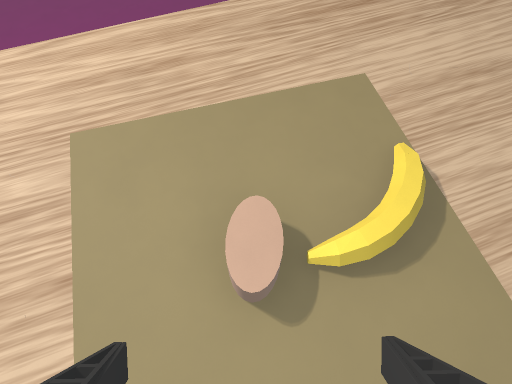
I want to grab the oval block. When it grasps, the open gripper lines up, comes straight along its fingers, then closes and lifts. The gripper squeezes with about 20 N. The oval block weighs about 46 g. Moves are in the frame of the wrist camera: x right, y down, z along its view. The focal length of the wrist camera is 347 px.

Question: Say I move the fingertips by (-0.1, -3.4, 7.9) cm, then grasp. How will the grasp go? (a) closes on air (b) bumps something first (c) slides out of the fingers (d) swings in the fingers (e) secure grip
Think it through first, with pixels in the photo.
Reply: Open fingertips: (172, 245) and (334, 242)
Their height above the table: 3.3 cm
Way in: clear.
Between the pads: nothing. They close 0.5 cm short of it.
Answer: a

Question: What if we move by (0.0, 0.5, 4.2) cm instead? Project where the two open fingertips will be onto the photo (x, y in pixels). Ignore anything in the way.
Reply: (157, 330) and (352, 326)

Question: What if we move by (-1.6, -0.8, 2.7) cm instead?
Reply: (113, 315) and (326, 311)

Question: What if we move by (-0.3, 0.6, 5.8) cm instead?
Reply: (160, 322) and (339, 318)
